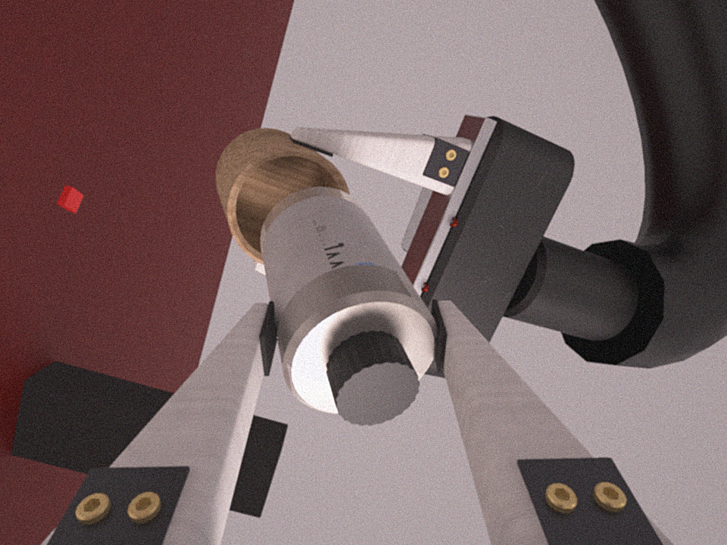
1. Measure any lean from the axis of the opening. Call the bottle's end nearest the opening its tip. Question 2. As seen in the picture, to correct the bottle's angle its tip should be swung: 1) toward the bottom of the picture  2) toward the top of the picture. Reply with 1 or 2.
1

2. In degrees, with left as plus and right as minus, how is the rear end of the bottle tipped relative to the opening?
+5.1°

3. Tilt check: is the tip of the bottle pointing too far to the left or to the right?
right

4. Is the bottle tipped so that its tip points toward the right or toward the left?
Its tip points toward the right.

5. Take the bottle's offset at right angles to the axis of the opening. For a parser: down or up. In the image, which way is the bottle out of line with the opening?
down

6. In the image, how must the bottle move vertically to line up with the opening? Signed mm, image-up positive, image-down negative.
+6.6 mm

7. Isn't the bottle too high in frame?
No

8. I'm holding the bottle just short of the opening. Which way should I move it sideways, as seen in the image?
Left.

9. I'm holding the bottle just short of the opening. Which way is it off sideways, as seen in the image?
Right.
